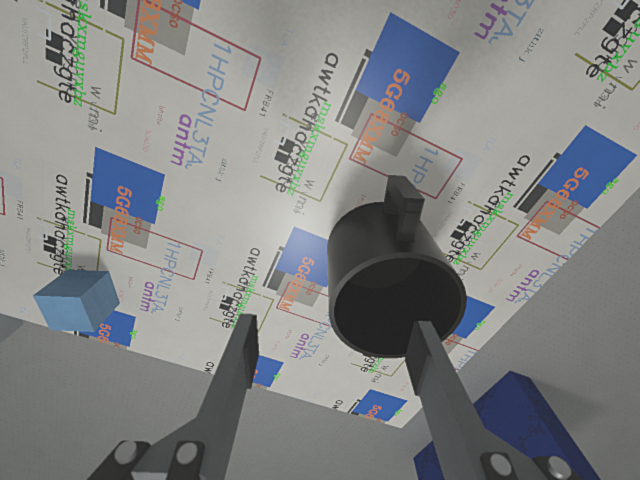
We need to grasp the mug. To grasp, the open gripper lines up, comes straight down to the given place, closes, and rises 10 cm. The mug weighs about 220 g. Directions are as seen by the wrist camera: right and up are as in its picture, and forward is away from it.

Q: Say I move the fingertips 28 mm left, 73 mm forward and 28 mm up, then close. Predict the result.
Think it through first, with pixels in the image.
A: Open fingertips: (239, 259) and (336, 263)
Their height above the table: 57 mm
Way in: a finger hits the mug at (337, 285).
Answer: A finger hits the mug on the way in.
